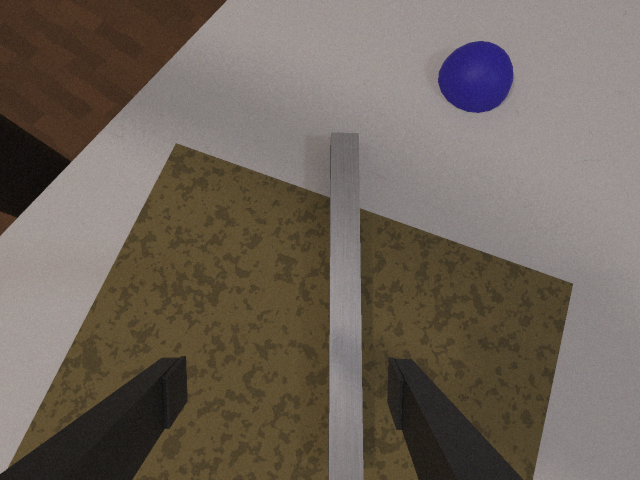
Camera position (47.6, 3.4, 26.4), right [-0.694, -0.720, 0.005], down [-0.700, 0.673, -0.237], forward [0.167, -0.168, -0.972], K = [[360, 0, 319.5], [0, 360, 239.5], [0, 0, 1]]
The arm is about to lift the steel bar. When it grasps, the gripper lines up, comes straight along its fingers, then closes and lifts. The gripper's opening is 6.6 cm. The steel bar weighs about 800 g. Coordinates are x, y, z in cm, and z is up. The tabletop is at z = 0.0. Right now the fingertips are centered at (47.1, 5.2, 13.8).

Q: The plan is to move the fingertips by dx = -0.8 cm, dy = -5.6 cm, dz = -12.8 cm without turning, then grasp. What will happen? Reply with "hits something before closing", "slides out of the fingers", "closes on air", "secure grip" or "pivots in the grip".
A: secure grip
